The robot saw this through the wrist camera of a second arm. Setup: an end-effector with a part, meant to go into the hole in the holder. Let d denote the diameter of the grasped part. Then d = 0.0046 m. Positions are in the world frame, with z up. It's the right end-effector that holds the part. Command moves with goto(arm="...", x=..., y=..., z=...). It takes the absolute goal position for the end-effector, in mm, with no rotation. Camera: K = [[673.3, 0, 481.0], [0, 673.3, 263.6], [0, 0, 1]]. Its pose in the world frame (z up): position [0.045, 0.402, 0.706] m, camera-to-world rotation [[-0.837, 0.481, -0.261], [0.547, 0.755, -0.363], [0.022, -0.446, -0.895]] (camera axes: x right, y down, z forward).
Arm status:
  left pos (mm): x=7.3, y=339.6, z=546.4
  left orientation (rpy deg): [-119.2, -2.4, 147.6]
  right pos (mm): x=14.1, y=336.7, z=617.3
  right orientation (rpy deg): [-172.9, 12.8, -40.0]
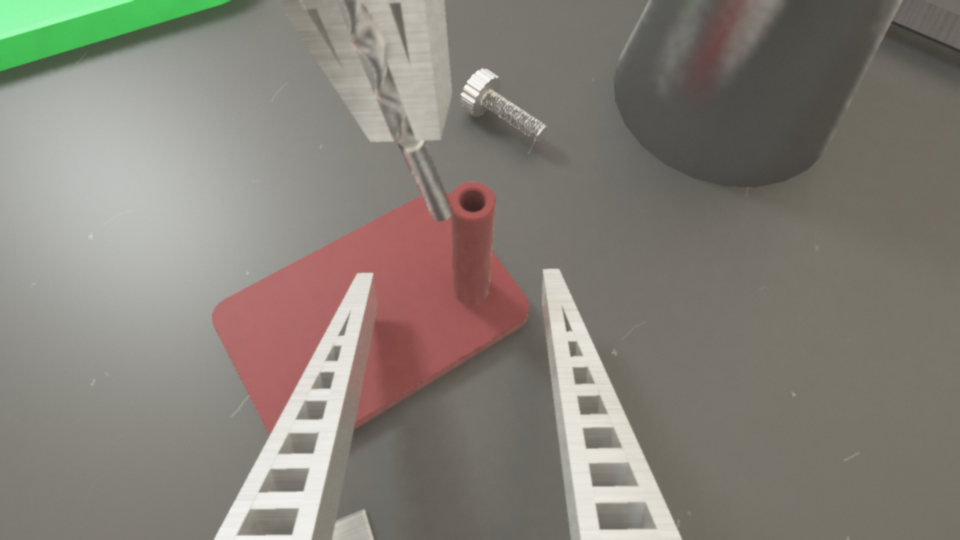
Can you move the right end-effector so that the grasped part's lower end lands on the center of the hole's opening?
goto(arm="right", x=5.1, y=334.5, z=611.3)

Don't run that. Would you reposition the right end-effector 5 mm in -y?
goto(arm="right", x=14.1, y=331.7, z=617.3)
